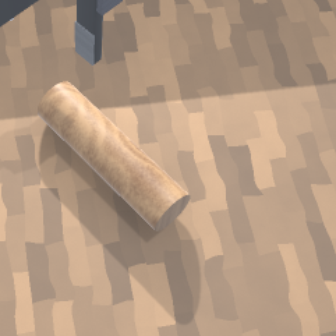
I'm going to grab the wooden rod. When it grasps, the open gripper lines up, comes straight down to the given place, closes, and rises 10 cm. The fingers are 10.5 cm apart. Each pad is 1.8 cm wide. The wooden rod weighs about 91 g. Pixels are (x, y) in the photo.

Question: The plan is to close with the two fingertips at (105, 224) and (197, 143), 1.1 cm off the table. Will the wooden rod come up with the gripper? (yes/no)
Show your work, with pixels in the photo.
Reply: Way in: clear.
The fingers overlap it by 2.6 cm from their tips.
Width at the pads: 3.7 cm
Once gripped, the pads press on it head-on.
Weight: about 91 g
Center of mass: (111, 154), 3.8 cm horizontally from the middle of where it's gripped
The pads can hold that.
Answer: yes
